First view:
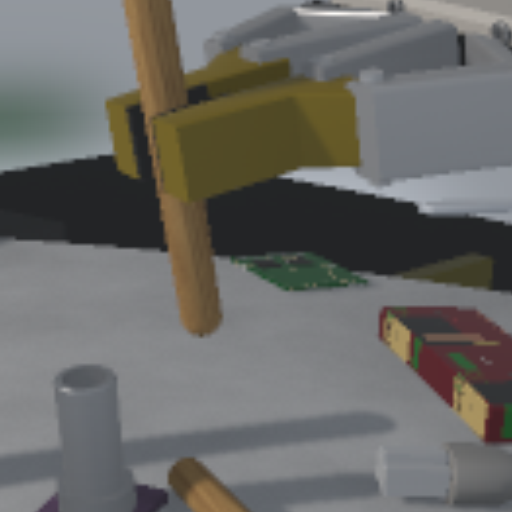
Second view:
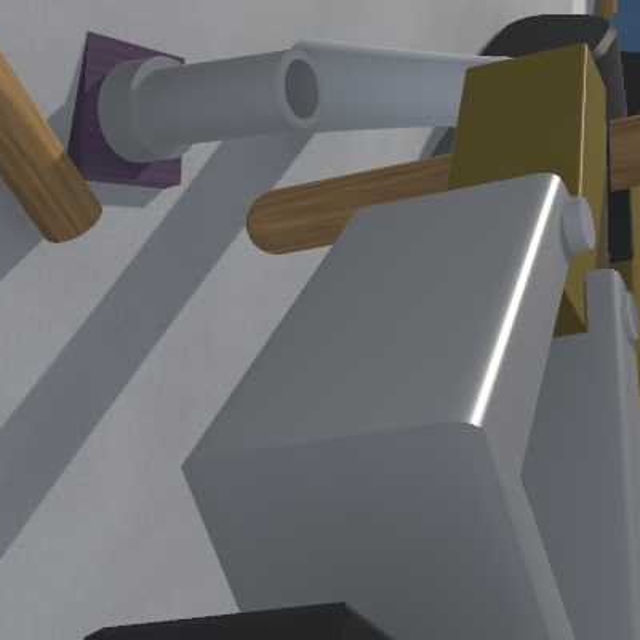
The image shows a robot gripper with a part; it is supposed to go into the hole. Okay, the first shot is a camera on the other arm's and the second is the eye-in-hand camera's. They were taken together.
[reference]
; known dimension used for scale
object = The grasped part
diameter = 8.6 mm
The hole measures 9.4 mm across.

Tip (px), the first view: (204, 333)
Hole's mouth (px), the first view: (84, 377)
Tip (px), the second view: (251, 227)
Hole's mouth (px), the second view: (302, 89)
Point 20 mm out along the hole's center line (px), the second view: (418, 73)
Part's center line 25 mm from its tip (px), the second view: (423, 193)
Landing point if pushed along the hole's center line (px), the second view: (233, 228)
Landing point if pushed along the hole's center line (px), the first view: (204, 345)

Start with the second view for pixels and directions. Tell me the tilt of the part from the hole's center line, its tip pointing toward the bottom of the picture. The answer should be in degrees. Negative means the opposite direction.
5

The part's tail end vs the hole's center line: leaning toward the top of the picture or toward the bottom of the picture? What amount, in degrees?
5 degrees up

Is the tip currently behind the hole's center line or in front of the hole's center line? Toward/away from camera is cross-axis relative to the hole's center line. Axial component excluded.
In front

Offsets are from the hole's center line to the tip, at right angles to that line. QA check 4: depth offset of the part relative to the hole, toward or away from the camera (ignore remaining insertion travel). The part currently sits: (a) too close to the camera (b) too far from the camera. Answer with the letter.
a

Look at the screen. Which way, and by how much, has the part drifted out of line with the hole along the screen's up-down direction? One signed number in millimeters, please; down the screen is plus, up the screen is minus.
+19 mm

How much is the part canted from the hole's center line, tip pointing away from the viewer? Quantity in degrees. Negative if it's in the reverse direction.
-5

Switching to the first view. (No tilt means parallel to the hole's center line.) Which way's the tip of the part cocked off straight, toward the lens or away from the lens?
Away

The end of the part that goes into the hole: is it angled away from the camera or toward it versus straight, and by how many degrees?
Away from the camera, 3°

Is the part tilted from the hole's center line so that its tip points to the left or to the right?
Right

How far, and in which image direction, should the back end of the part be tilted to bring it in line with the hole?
6° to the right
